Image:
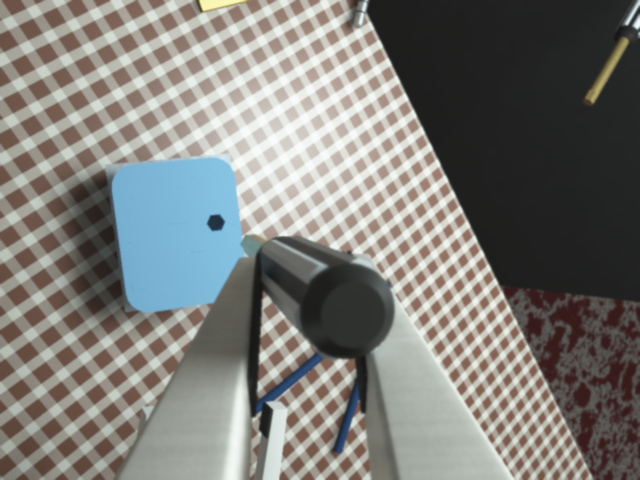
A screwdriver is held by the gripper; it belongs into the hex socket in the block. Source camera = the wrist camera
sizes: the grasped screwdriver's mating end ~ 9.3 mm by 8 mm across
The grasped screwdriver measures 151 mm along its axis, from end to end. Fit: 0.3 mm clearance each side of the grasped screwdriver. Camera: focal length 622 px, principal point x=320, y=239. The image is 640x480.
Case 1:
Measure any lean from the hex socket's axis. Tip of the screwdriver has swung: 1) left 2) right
2
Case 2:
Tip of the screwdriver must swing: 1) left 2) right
1
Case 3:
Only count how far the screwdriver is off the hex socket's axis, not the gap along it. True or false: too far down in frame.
True
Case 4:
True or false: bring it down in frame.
False
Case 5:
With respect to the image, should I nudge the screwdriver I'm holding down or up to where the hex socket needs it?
up
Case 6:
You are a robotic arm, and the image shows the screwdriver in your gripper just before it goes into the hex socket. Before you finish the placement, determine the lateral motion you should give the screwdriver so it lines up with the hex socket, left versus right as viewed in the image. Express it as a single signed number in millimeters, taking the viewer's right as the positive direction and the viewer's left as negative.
-6.6 mm
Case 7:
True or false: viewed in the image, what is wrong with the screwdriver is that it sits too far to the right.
True
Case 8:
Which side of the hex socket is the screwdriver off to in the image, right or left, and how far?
Right, 6.6 mm
